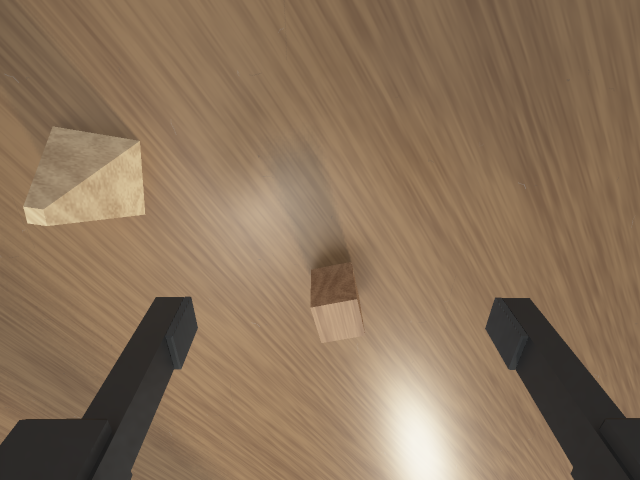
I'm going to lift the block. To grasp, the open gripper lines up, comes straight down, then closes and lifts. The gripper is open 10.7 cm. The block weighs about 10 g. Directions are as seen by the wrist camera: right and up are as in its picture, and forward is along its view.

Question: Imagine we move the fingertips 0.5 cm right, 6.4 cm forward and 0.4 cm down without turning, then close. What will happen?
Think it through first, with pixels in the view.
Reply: Open fingertips: [245, 295] and [443, 296]
Their height above the table: 1.1 cm
Way in: clear.
The fingers overlap it by 2.1 cm from their tips.
Width at the pads: 2.5 cm
Once gripped, the pads press on it head-on.
Weight: about 10 g
Center of mass: [336, 301], 0.1 cm horizontally from the middle of where it's gripped
The pads can hold that.
Answer: It's held firmly, and lifts cleanly.

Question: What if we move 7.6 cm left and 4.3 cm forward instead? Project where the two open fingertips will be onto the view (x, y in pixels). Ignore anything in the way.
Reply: [67, 294] and [289, 295]

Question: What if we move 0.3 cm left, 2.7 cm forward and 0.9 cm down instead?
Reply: [208, 320] and [452, 320]

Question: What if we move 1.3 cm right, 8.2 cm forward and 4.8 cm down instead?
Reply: [266, 366] and [446, 366]

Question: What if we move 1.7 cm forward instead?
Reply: [209, 303] and [469, 304]

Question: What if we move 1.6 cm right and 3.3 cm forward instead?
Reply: [255, 297] and [489, 298]

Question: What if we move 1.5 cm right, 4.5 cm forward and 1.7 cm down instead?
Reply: [257, 329] and [475, 329]
